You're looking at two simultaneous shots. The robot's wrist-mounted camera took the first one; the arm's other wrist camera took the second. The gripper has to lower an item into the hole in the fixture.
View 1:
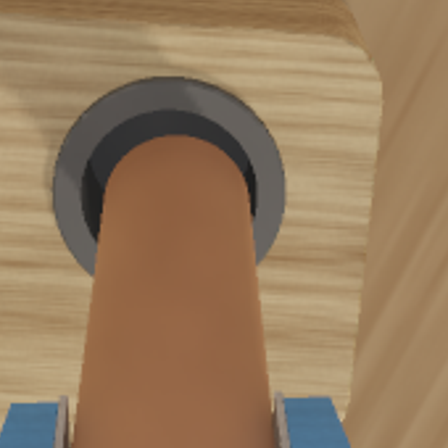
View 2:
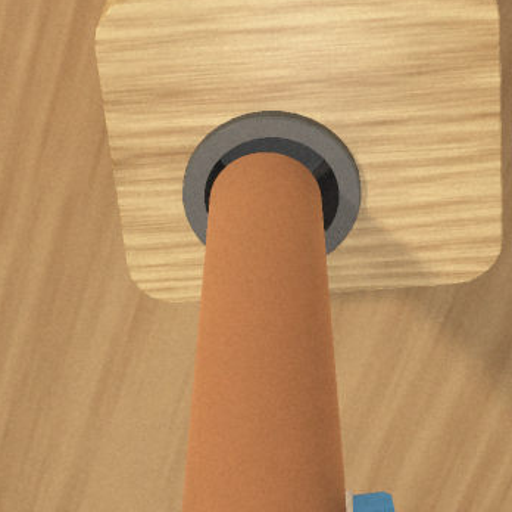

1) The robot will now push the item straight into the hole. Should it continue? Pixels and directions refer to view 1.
Yes. It's lined up and straight, so slide it straight in.
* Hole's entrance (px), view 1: [169, 196]
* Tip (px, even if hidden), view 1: [176, 201]
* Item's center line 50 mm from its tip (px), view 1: [174, 350]
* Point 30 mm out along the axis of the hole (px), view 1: [168, 275]
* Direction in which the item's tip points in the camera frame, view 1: [0.00, -0.42, 0.91]
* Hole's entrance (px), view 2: [271, 197]
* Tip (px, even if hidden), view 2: [265, 195]
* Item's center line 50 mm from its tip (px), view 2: [265, 392]
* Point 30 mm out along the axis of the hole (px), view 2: [271, 303]
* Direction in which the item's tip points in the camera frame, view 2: [-0.01, -0.35, 0.94]
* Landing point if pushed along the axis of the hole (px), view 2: [265, 195]
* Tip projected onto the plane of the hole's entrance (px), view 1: [176, 200]
